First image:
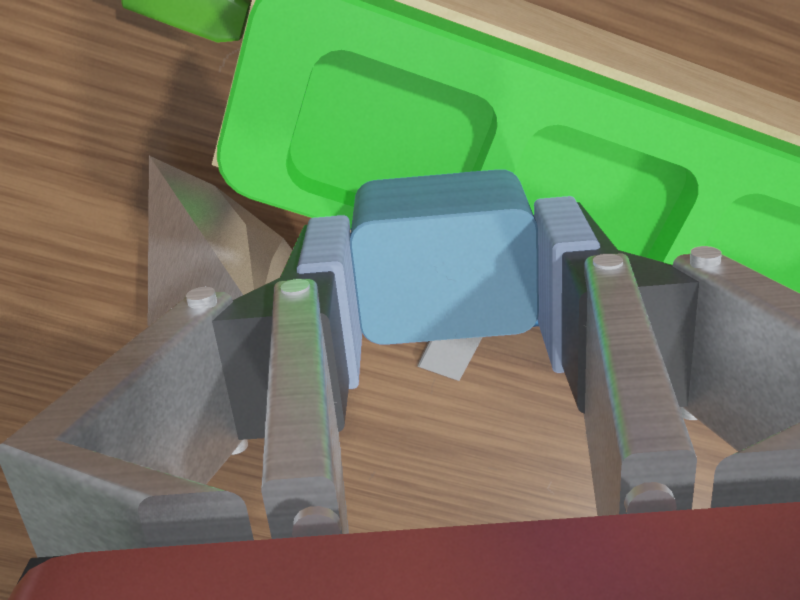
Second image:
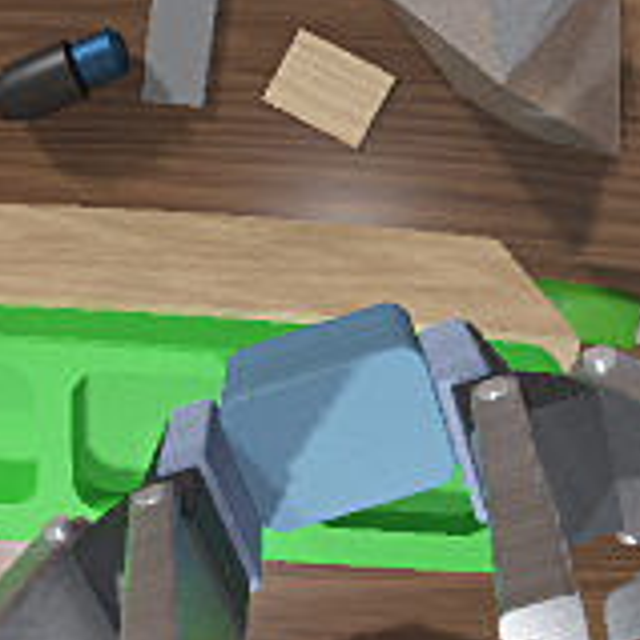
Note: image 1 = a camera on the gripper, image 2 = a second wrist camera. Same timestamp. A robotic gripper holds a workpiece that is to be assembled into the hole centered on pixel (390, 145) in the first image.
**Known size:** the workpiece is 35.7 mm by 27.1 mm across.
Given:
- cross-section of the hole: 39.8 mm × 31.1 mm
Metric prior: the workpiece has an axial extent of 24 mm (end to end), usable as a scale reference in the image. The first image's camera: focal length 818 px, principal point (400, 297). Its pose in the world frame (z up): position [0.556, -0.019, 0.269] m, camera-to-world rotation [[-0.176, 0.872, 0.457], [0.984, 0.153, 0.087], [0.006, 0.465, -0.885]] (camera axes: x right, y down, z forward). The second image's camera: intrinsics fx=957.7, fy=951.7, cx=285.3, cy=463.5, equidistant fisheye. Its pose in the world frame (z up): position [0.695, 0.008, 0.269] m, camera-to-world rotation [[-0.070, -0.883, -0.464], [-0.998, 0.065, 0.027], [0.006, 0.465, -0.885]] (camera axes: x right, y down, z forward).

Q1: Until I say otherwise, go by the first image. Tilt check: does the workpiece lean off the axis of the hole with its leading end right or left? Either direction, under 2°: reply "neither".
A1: neither
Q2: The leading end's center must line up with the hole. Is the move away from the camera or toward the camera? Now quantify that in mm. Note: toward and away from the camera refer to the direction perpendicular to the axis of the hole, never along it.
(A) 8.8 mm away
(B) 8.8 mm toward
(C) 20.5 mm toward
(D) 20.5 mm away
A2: C
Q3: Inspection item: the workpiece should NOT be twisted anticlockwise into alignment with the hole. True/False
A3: True
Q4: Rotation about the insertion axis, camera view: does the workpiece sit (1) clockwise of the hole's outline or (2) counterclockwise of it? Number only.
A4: 2
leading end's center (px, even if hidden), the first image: (440, 232)
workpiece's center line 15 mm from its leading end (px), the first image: (444, 261)
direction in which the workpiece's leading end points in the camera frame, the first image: [-0.01, -0.47, 0.89]
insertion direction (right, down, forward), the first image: [-0.01, -0.47, 0.89]
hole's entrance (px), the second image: (408, 465)
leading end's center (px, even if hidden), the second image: (332, 388)
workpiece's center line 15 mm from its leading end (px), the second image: (337, 422)
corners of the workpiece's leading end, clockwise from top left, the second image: (221, 356), (401, 298), (439, 420), (268, 473)
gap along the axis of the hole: 0.1 mm
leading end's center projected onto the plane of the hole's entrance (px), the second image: (332, 388)
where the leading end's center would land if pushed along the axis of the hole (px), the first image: (440, 232)
